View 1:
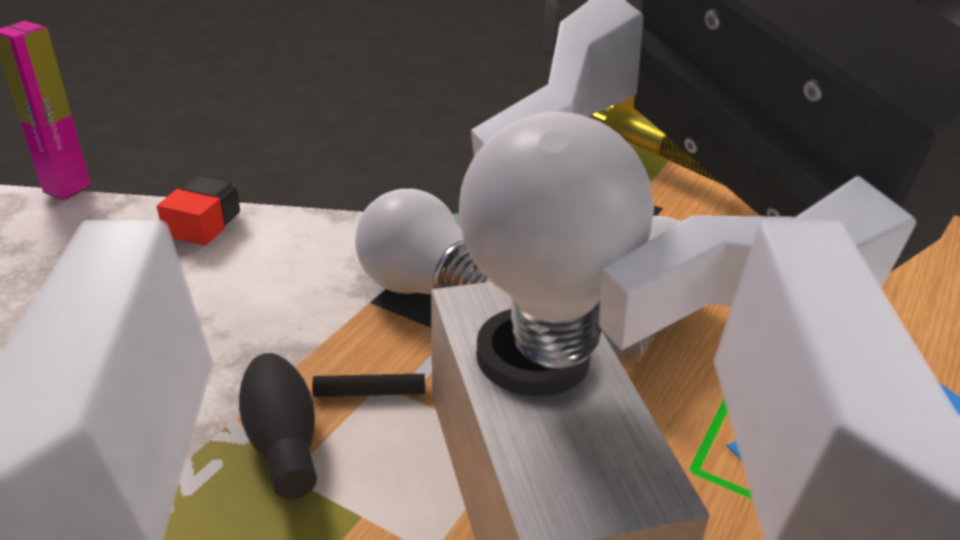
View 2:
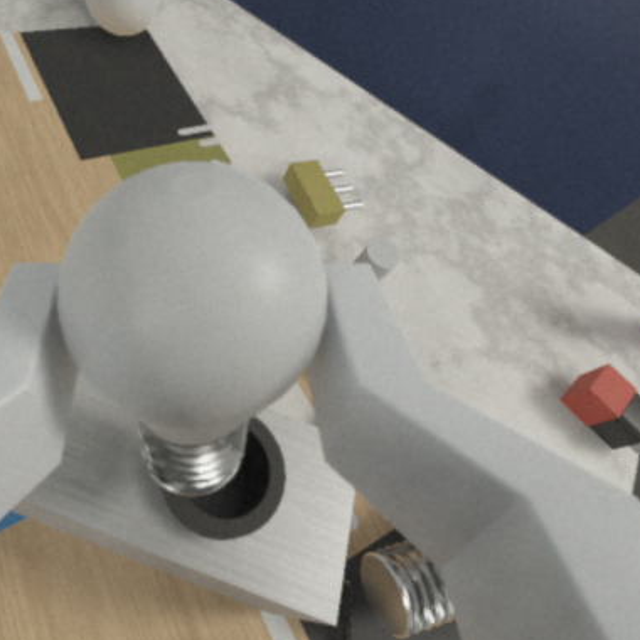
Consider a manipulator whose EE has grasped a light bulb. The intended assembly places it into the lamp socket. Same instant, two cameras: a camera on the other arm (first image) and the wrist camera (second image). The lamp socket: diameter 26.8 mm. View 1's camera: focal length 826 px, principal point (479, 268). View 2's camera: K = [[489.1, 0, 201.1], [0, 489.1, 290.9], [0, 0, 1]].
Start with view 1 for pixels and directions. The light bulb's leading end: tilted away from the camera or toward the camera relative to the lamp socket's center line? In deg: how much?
Away, 18.7 deg
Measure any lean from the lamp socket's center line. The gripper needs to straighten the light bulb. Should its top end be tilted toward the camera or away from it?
away
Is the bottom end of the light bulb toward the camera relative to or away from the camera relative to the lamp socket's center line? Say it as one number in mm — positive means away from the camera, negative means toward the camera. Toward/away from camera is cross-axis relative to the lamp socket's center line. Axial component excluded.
-10.3
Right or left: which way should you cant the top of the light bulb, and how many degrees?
Right, 4.2 degrees
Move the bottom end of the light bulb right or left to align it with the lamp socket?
Left
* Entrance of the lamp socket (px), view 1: (534, 342)
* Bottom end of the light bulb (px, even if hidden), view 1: (557, 331)
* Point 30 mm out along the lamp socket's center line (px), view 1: (541, 263)
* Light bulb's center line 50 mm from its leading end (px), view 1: (555, 223)
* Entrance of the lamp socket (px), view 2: (225, 467)
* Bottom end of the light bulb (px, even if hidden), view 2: (192, 448)
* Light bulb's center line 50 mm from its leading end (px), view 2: (192, 314)
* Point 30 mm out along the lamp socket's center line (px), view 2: (258, 442)
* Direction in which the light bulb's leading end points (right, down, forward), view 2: [-0.01, 0.72, 0.70]
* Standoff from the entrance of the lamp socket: 13.6 mm
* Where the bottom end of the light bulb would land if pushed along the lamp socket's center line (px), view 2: (183, 459)
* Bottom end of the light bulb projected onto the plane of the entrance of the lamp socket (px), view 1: (553, 366)
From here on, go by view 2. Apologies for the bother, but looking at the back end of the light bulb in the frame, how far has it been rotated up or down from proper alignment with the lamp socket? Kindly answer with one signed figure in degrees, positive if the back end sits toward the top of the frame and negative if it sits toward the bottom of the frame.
+15.3°
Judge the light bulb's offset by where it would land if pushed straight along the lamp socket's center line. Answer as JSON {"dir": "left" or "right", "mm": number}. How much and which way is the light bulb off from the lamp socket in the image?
{"dir": "left", "mm": 12.2}
